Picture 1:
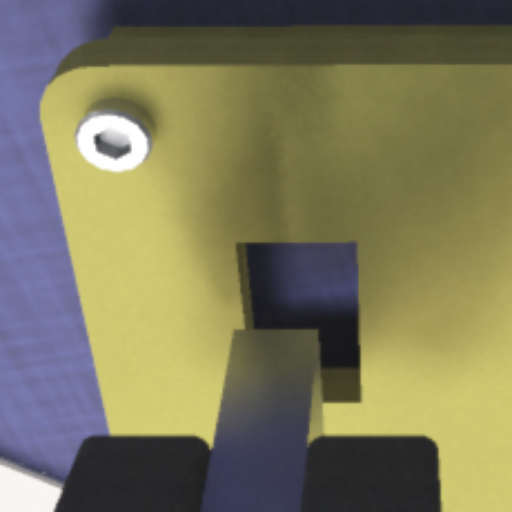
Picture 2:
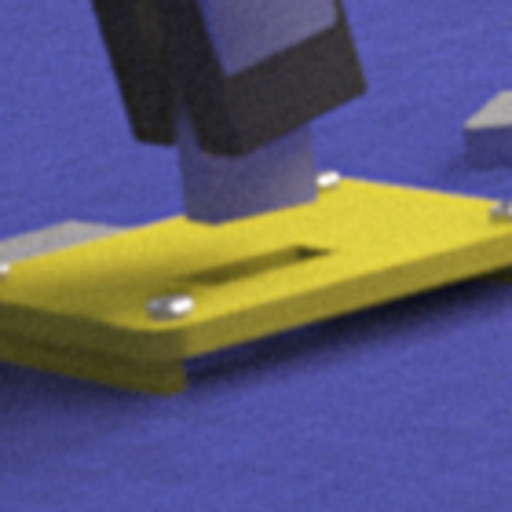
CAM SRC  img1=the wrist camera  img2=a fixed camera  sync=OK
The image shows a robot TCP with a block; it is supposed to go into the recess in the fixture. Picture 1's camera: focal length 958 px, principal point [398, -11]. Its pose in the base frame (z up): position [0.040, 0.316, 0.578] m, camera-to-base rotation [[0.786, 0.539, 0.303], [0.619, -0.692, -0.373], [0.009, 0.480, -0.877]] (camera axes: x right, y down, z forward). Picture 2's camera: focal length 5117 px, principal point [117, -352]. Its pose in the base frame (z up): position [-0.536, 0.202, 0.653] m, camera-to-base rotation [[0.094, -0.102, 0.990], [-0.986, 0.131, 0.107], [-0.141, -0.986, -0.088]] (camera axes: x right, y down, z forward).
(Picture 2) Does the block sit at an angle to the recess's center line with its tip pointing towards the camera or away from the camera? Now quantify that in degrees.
0 degrees
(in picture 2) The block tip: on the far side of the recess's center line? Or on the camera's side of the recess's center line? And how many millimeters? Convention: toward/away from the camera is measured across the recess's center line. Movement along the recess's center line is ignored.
0.8 mm to the camera's side
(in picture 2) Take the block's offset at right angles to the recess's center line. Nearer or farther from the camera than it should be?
nearer
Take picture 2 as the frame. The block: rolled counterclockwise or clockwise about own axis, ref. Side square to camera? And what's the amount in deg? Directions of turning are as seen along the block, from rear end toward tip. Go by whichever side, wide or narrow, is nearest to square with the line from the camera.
33 degrees counterclockwise
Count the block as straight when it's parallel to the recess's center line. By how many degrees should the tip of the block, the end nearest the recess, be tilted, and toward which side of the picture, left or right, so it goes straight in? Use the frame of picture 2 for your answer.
2° to the right
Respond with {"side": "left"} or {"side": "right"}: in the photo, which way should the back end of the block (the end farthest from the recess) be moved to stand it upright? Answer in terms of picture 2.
{"side": "left"}
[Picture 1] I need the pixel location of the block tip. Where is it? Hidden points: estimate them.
[282, 396]
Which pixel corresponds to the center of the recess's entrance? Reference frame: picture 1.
[302, 327]
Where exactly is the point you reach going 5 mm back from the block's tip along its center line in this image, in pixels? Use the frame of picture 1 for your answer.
[275, 456]
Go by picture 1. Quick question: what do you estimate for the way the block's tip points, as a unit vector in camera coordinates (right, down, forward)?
[0.00, -0.50, 0.86]
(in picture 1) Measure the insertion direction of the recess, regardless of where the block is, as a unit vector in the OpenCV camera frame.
[-0.01, -0.48, 0.88]
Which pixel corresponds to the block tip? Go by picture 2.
[252, 212]
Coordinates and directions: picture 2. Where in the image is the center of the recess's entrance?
[254, 265]
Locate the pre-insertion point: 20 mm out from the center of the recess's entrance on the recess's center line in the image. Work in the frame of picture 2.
[232, 104]
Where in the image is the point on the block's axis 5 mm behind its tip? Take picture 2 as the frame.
[248, 171]
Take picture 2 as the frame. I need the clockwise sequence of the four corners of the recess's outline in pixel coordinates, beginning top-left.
[169, 279], [295, 243], [340, 251], [212, 287]
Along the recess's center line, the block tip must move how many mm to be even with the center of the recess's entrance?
6.7 mm
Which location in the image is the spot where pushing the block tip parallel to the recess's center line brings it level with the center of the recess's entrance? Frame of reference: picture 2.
[260, 266]
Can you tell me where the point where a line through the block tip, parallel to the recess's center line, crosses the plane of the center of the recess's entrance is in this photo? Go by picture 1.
[290, 328]
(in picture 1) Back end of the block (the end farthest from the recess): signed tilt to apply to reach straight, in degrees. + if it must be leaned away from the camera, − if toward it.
-2°
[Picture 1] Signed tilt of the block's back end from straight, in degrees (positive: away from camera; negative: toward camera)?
+2°
